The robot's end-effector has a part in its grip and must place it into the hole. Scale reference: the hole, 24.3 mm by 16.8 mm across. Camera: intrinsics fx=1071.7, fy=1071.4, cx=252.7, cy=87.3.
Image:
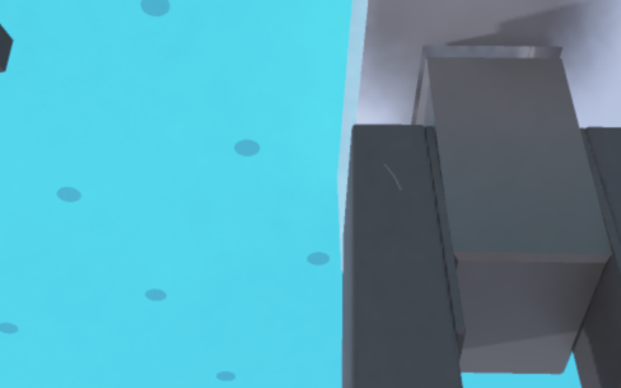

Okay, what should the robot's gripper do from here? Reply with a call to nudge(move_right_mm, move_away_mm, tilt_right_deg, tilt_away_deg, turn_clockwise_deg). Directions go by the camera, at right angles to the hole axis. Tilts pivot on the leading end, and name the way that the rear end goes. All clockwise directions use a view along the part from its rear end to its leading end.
nudge(0.1, 0.0, 0, 0, 0)

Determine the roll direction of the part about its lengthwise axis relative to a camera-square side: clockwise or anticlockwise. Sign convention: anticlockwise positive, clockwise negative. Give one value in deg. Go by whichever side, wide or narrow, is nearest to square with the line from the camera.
-14.7
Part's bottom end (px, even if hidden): (478, 120)
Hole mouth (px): (478, 114)
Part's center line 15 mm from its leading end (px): (494, 214)
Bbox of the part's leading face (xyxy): [411, 57, 554, 176]
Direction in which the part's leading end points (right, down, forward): [0.02, -0.72, 0.70]
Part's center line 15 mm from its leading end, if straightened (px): (494, 214)
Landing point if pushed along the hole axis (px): (477, 114)
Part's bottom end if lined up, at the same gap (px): (479, 120)
